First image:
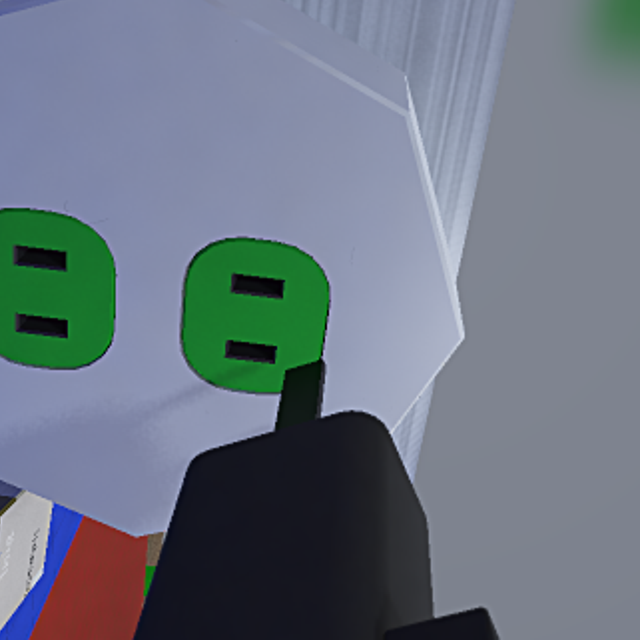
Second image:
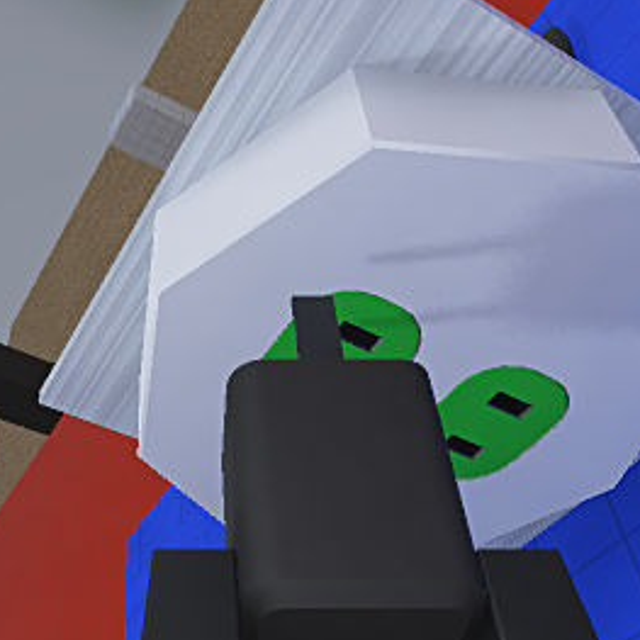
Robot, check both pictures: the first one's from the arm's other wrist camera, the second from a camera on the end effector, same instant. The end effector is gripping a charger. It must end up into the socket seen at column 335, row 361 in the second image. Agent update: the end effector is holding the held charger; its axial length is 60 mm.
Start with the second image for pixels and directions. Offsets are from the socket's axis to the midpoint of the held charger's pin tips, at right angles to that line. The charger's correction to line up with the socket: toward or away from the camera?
Away
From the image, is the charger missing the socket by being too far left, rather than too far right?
Yes
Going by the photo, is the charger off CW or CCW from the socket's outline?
It's off 28° CCW.
